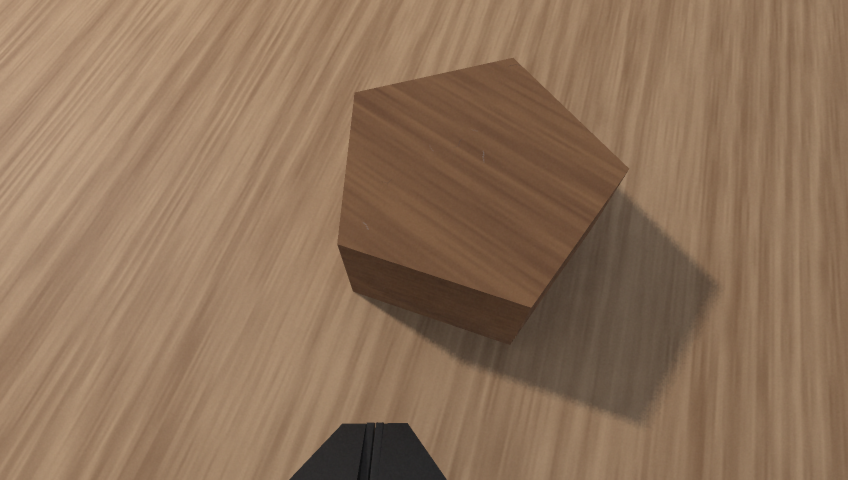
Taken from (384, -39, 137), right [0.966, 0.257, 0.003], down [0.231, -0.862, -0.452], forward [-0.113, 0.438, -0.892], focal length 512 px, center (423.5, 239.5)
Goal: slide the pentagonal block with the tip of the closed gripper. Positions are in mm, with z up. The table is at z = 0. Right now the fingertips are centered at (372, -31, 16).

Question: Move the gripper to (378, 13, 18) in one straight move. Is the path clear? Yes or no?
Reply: No
